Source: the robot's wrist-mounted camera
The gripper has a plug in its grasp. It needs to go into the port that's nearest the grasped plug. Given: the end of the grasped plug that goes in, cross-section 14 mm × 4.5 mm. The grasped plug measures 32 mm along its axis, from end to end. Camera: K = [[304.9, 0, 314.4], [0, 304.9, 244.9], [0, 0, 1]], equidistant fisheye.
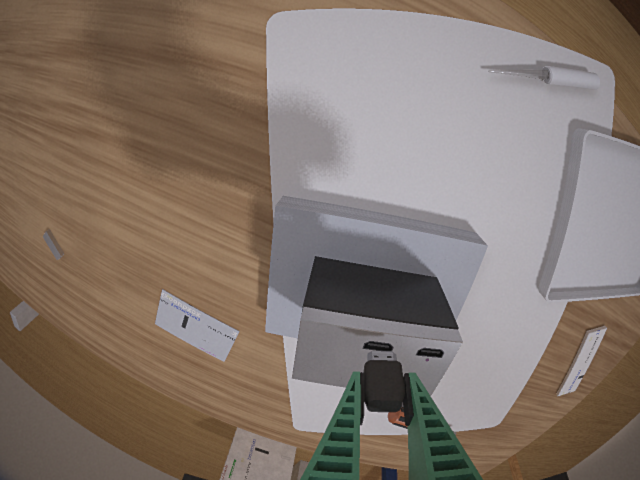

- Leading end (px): (381, 354)
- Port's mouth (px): (378, 346)
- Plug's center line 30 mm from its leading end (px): (384, 402)
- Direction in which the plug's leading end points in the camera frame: [0.13, -0.37, 0.92]
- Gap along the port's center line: 10.7 mm
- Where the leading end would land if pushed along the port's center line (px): (380, 339)
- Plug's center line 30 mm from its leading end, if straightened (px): (385, 405)

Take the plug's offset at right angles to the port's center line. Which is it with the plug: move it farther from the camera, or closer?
Move it farther from the camera, 4.9 mm.

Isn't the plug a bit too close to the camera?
Yes

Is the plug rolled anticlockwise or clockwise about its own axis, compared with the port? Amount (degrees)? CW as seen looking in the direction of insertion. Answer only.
Anticlockwise, 9°

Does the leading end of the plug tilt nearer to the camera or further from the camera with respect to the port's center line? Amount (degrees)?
Further, 3°

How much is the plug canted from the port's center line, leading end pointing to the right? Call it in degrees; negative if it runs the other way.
1
